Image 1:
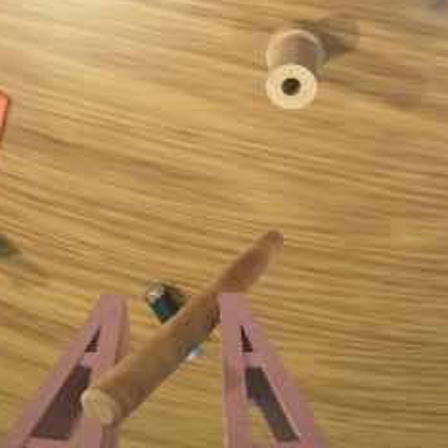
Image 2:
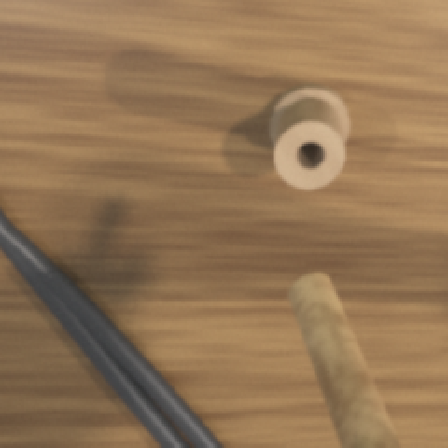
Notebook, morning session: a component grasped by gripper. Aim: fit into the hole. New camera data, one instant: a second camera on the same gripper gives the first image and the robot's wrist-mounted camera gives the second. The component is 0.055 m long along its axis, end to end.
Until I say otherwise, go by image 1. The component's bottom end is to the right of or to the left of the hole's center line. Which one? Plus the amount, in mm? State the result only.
Right, 0.3 mm

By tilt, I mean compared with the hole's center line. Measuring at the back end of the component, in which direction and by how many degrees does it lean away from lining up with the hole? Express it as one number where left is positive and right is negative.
+16°

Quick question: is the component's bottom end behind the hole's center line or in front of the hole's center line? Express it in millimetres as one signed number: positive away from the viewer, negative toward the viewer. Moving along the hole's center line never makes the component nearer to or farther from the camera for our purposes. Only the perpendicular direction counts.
2.3

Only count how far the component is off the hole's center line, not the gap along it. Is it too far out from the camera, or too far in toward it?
Too far out from the camera, 2.3 mm.

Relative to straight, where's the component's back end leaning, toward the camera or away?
It's leaning toward the camera.

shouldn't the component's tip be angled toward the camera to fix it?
yes

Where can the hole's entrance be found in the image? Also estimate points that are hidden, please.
(291, 87)

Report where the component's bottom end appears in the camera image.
(272, 240)

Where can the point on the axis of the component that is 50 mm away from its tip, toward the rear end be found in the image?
(123, 389)

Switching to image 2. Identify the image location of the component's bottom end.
(308, 285)

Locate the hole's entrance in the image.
(310, 155)

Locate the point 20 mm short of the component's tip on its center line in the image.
(361, 422)

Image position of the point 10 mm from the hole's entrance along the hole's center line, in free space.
(310, 172)

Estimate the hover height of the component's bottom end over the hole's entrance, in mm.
59.0 mm

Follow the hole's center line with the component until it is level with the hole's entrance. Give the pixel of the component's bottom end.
(308, 144)

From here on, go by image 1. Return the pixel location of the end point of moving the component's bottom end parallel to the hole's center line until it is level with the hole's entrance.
(291, 94)
